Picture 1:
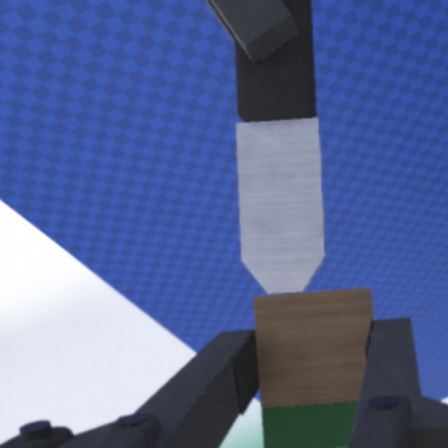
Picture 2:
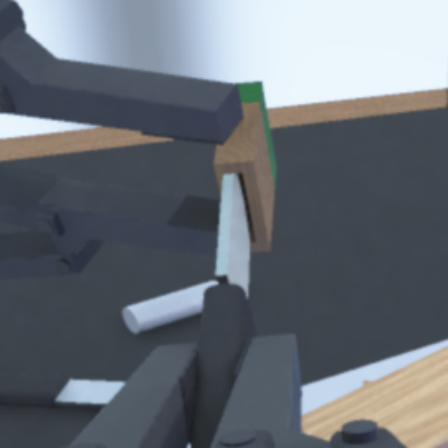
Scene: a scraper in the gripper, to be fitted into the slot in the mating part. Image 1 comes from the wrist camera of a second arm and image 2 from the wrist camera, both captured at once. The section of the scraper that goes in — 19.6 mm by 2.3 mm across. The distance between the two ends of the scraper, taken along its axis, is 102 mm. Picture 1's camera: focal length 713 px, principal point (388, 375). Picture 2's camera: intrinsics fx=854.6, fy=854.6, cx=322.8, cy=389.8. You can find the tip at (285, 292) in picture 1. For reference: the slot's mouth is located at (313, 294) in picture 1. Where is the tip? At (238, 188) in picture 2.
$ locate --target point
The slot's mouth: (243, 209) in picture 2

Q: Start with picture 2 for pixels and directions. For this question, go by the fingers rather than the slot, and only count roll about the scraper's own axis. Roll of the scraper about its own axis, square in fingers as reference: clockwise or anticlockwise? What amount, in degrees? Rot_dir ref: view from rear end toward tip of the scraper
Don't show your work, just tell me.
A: anticlockwise, 2 degrees
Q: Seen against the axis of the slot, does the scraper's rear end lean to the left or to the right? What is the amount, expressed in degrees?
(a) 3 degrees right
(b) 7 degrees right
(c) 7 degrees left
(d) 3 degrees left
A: a
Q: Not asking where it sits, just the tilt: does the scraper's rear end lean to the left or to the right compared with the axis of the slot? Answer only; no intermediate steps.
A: right
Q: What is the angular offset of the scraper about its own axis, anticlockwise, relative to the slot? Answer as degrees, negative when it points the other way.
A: 2
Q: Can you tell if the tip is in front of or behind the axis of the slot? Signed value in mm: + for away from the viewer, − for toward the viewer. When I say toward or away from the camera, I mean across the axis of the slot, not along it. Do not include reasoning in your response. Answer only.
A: -6.5
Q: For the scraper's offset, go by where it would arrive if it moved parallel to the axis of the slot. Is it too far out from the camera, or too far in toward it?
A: Too far in toward the camera, 6.5 mm.
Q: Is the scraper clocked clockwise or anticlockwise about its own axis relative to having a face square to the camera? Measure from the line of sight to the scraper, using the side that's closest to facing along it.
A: anticlockwise
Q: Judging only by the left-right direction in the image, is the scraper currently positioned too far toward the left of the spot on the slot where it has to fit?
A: Yes
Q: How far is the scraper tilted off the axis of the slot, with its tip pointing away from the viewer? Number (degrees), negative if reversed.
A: 0
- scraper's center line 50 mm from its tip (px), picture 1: (276, 85)
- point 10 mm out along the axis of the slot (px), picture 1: (310, 252)
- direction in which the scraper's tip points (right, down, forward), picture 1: [0.05, 1.00, -0.05]
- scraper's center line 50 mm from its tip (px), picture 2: (229, 342)
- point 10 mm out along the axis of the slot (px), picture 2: (239, 235)
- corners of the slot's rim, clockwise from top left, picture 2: (228, 173), (242, 172), (256, 242), (243, 243)
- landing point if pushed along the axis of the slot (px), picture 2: (238, 186)
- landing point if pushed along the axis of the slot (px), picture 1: (285, 296)
